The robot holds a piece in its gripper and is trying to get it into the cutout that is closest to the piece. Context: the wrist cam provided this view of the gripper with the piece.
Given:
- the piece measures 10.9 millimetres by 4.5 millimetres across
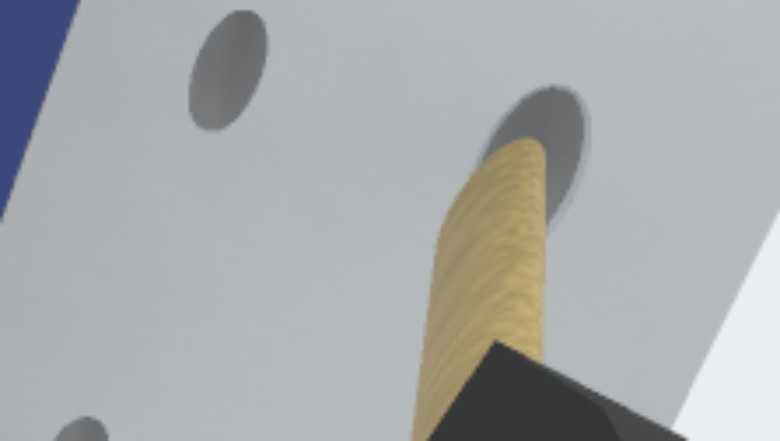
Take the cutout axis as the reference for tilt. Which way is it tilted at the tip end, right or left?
right
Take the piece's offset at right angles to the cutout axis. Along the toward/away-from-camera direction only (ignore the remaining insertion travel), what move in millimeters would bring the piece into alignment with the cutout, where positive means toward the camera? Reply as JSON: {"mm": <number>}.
{"mm": -1}
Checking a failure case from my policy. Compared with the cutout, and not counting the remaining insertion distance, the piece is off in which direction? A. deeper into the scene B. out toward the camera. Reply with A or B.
B
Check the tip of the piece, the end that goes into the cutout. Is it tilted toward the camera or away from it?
Away from it
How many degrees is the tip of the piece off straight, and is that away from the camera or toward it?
5°, away from the camera
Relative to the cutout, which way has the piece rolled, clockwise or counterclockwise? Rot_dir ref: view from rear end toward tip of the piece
Clockwise
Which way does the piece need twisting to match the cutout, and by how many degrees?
Counterclockwise, 9°
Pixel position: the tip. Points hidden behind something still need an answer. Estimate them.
(489, 212)
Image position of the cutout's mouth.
(526, 175)
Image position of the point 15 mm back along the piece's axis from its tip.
(482, 314)
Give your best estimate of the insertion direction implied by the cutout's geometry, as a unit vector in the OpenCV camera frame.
[-0.02, -0.37, 0.93]
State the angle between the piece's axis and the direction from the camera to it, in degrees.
22°
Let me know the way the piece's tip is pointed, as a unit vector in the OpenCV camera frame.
[0.06, -0.29, 0.95]
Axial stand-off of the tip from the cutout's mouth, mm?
7 mm
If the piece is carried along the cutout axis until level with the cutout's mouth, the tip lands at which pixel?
(485, 162)
